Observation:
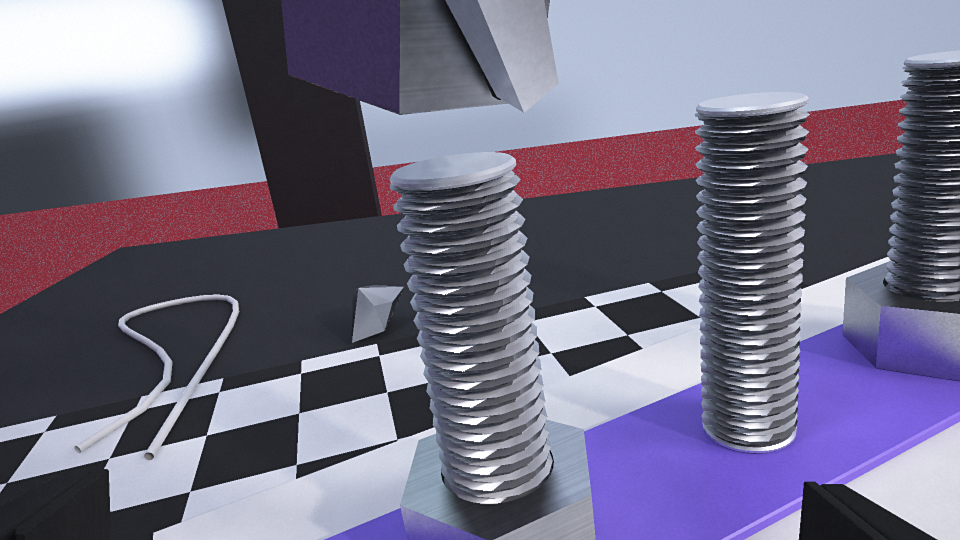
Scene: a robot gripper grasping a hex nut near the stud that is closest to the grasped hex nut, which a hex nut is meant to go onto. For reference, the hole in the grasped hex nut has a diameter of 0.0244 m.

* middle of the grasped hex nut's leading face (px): (422, 66)
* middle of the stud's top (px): (452, 164)
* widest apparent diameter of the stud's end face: 120 px
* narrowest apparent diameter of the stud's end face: 21 px
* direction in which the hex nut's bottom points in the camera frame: [-0.08, 0.81, 0.58]
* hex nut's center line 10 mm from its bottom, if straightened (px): (412, 2)
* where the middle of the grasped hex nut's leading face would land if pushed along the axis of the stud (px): (438, 169)
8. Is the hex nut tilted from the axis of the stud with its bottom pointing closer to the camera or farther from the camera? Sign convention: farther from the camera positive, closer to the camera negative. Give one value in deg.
17
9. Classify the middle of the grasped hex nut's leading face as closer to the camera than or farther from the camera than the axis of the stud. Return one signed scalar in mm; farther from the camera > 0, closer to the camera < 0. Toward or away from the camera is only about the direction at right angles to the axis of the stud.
-3
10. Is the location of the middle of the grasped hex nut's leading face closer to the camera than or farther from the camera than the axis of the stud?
closer
